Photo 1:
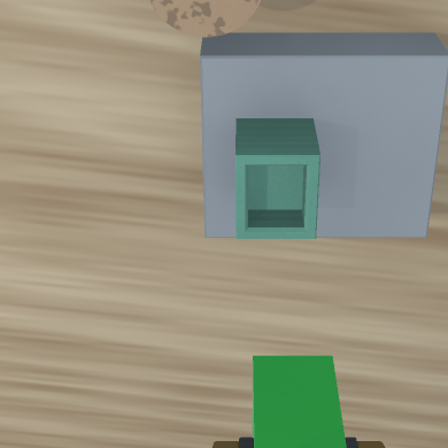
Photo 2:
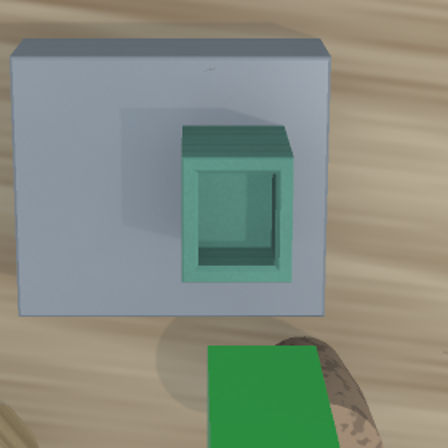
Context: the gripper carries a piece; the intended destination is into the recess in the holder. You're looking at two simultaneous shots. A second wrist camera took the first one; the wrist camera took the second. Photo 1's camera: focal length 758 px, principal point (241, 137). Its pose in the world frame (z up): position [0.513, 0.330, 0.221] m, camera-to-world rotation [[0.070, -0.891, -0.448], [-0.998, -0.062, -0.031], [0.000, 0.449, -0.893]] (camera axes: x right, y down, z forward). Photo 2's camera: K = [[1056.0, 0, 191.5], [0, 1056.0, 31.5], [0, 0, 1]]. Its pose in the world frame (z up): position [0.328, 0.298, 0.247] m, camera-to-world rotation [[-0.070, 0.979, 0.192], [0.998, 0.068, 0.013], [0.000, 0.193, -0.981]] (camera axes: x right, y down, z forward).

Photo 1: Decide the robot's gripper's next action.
It's lined up and straight, so push it straight in.
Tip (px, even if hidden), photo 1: (291, 390)
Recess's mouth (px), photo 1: (277, 198)
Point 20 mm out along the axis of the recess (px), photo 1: (280, 240)
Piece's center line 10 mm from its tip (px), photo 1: (294, 432)
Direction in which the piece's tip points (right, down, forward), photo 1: [0.00, -0.45, 0.89]
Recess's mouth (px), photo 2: (237, 221)
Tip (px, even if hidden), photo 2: (260, 406)
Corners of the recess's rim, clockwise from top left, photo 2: (198, 174), (276, 174), (275, 267), (198, 267)
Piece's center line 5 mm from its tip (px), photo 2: (262, 426)
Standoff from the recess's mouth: 0.0697 m
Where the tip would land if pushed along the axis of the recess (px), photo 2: (238, 220)
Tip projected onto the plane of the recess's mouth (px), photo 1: (276, 199)
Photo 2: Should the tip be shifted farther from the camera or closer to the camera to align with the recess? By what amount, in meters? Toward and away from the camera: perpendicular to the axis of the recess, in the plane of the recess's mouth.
Farther, 0.0002 m
